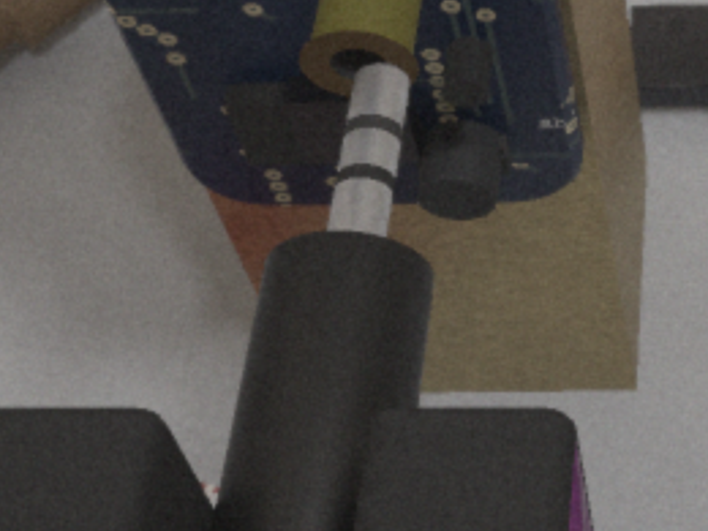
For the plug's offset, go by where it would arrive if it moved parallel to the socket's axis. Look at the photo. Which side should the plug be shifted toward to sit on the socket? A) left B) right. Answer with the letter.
A
